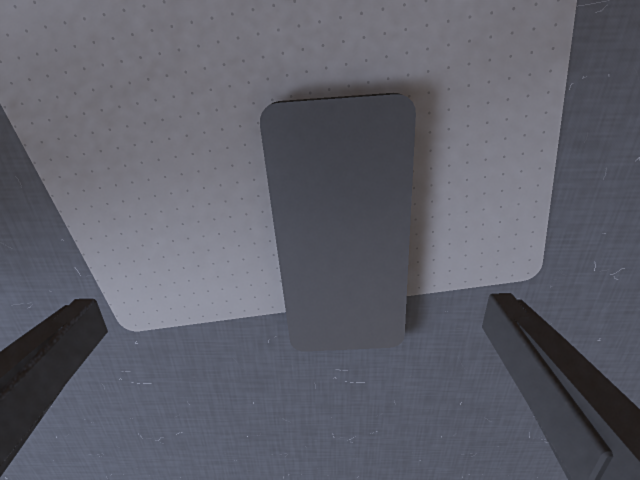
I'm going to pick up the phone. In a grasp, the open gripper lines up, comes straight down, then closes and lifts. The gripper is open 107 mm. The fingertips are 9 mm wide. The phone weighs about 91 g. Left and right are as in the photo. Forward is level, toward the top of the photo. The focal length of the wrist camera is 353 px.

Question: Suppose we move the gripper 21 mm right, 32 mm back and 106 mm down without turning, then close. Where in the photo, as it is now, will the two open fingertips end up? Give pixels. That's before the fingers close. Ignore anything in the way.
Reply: (254, 243) and (436, 240)

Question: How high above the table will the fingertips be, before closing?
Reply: 5 mm

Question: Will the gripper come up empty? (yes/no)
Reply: no
